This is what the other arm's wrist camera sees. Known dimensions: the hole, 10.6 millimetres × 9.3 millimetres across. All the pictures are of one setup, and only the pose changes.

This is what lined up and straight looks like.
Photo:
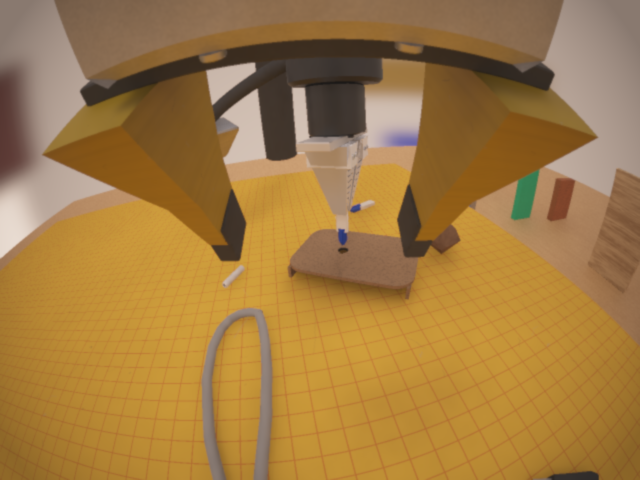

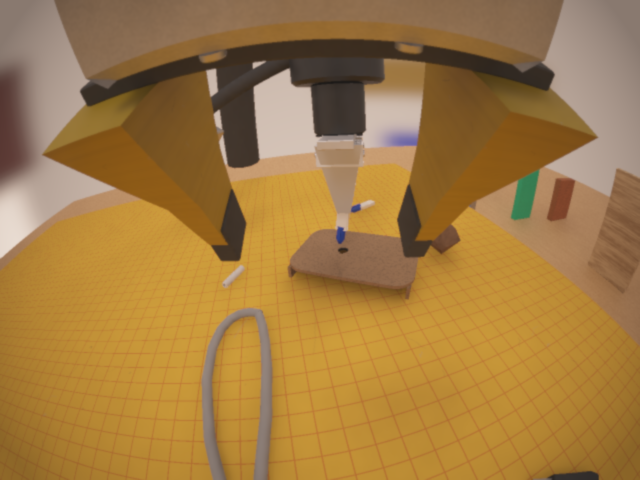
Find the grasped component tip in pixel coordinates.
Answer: (339, 242)
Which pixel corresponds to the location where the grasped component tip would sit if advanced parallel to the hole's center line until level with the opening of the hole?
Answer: (340, 249)
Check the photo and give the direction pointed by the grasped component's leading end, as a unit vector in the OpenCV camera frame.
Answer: [-0.08, 0.90, 0.43]

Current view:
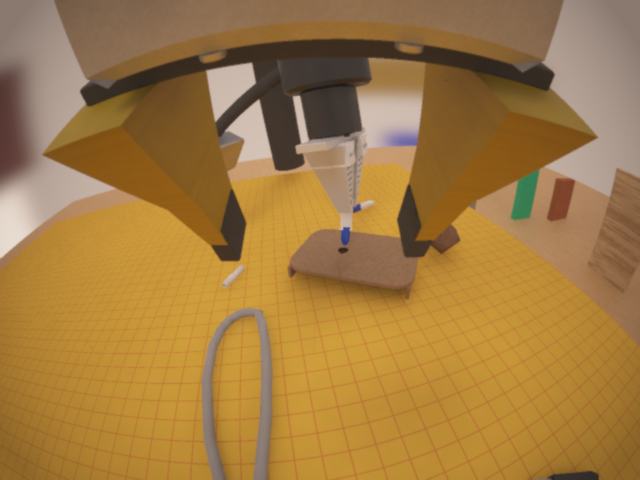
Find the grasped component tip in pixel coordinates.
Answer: (344, 244)
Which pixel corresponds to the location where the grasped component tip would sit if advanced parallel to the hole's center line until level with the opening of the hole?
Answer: (344, 250)
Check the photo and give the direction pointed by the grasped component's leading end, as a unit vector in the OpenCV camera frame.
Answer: [-0.04, 0.98, 0.20]
